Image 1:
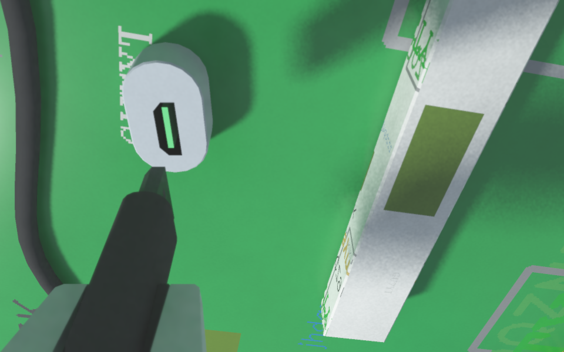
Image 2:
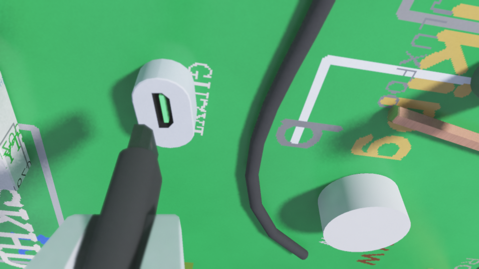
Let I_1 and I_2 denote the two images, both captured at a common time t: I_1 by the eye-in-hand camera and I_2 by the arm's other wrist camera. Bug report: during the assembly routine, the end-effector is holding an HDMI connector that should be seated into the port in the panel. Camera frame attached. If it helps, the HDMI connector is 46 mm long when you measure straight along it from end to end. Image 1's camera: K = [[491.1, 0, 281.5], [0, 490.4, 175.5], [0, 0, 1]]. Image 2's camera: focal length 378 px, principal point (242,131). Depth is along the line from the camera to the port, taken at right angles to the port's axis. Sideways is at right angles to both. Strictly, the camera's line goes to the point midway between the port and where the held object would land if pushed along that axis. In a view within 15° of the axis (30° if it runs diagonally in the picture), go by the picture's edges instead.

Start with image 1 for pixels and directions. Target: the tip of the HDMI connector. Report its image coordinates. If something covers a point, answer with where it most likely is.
(159,192)
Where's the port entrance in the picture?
(167,129)
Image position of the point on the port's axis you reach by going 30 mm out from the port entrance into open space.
(137,215)
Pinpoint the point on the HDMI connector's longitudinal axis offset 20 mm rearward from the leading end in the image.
(137,263)
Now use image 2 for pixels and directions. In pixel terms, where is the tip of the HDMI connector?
(147,142)
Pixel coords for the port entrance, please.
(163,111)
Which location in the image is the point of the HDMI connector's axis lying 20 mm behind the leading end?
(132,203)
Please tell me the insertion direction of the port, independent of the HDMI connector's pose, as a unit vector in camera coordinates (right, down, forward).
[0.00, -0.70, 0.71]
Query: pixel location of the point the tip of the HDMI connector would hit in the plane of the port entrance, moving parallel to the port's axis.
(158,100)
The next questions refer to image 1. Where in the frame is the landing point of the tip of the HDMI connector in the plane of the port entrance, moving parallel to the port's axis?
(174,145)
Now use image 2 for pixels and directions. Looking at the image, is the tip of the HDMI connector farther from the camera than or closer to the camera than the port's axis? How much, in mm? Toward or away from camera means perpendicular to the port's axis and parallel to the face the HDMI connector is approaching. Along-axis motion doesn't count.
3.9 mm closer
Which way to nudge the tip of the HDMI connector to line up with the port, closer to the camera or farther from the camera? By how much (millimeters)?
3.9 mm farther
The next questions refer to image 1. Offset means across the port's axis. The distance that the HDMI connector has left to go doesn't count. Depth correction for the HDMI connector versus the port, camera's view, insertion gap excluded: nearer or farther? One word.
nearer
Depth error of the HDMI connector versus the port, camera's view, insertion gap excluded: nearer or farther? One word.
farther
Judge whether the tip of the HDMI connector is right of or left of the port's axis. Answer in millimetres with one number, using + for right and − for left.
+2.6
